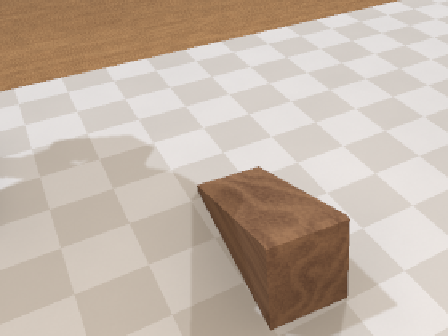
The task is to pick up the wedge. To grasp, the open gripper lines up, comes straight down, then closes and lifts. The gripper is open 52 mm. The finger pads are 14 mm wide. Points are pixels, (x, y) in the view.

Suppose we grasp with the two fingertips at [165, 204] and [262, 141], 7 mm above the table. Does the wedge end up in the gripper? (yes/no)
no
